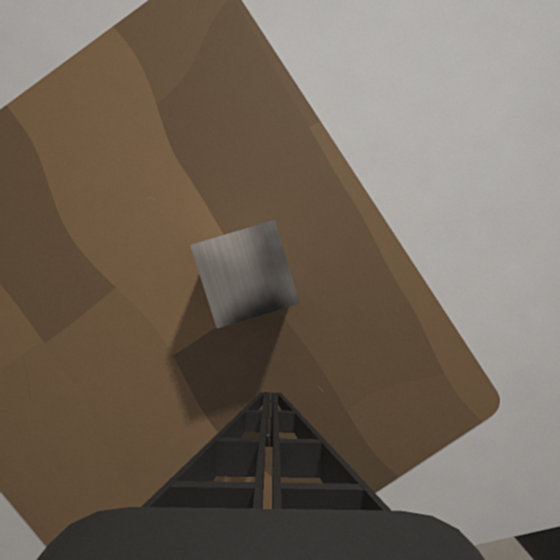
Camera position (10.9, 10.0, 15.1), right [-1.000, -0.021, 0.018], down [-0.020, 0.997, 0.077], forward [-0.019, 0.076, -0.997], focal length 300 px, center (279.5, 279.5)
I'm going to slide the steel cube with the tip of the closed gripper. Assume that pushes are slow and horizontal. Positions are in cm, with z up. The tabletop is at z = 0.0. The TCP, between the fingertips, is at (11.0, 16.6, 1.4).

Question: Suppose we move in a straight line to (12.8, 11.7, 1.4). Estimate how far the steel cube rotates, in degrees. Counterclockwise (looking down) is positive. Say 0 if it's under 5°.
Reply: -22

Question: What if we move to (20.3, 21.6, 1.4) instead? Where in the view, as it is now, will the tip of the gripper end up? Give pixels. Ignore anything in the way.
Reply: (73, 495)

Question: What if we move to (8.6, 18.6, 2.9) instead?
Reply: (324, 458)

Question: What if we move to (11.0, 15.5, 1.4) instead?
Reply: (271, 374)

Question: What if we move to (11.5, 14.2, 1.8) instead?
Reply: (259, 348)

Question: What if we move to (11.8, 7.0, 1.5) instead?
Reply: (254, 187)
